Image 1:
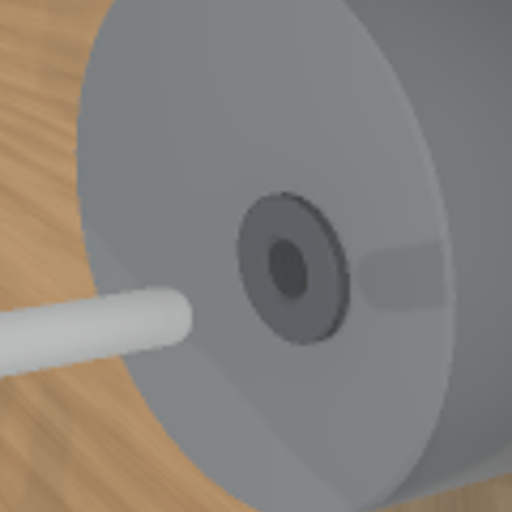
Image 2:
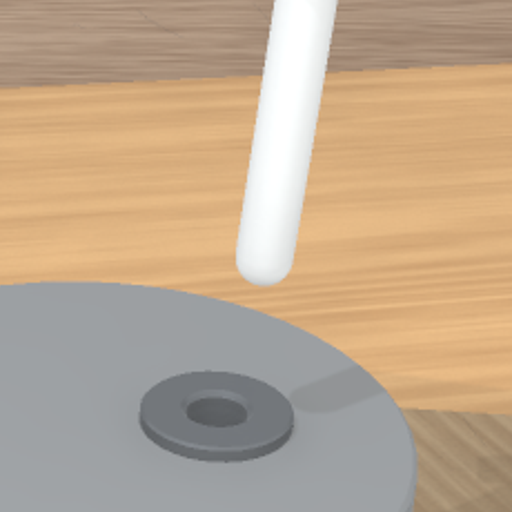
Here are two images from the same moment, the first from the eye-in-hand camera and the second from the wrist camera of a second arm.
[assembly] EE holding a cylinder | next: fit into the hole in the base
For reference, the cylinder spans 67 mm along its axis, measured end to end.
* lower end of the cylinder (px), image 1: (185, 312)
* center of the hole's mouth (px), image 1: (283, 269)
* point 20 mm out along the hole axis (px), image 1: (159, 293)
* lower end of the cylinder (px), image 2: (260, 283)
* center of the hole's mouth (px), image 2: (217, 407)
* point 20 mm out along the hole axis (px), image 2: (226, 274)
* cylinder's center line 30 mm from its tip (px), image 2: (297, 53)
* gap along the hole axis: 18.9 mm
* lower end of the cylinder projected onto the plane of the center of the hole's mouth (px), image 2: (249, 409)
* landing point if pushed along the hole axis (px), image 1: (303, 288)

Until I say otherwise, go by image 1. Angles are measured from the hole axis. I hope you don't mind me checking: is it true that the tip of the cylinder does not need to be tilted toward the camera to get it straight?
No

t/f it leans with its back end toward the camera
true

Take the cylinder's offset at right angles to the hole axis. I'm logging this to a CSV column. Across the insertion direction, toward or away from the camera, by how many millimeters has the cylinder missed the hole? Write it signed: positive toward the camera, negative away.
3.2

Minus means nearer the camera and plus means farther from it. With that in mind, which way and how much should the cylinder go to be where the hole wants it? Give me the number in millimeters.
+3.2 mm
